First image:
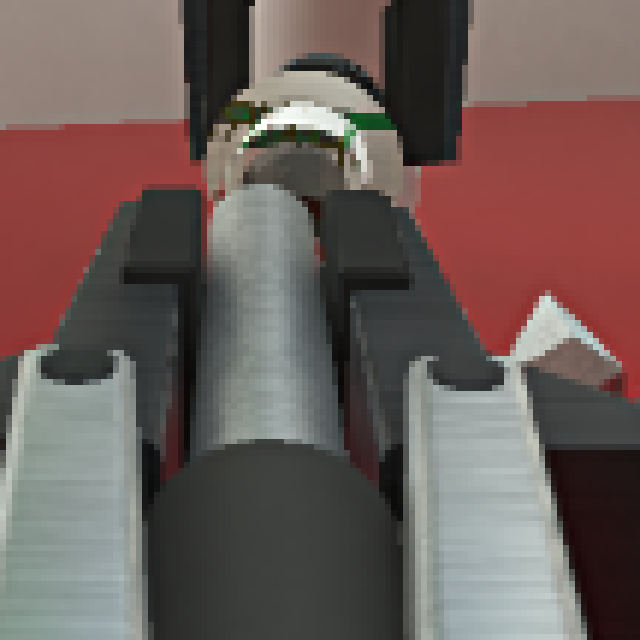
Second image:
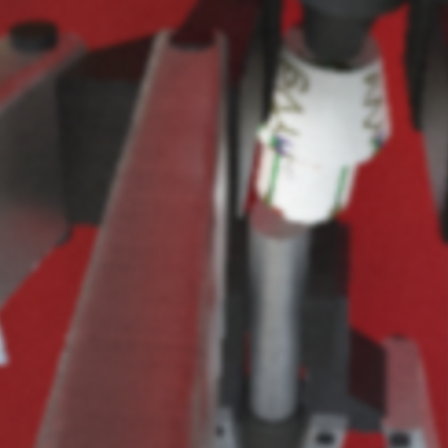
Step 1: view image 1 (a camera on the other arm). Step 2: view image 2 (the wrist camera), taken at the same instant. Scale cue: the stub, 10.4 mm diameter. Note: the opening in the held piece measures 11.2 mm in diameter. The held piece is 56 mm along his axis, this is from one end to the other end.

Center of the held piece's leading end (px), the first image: (294, 196)
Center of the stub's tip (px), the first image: (261, 235)
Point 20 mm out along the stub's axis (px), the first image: (259, 179)
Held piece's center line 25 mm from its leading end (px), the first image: (308, 155)
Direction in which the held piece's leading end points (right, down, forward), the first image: [-0.11, 0.24, -0.96]
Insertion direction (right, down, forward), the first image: [-0.01, 0.33, -0.94]
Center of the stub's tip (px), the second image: (281, 215)
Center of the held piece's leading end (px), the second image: (302, 189)
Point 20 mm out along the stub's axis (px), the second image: (284, 132)
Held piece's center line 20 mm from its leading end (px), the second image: (322, 92)
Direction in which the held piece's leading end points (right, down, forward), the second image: [-0.16, 0.83, 0.54]
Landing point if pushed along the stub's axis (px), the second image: (300, 223)
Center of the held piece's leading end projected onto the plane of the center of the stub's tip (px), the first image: (296, 222)

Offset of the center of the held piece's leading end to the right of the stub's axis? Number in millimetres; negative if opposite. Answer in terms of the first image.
3.5

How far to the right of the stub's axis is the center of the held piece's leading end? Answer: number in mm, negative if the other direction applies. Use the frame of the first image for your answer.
3.5

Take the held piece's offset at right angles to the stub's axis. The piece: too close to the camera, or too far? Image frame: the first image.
Too close

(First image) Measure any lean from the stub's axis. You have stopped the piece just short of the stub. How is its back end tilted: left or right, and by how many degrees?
Right, 5°

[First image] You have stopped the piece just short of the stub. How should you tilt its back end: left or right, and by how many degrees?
Left, 5°

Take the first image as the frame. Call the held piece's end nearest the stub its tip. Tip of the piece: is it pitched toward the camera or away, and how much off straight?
Toward, 6°

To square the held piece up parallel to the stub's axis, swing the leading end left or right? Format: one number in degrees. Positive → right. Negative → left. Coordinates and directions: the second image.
6

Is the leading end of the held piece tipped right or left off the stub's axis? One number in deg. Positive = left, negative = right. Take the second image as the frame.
6
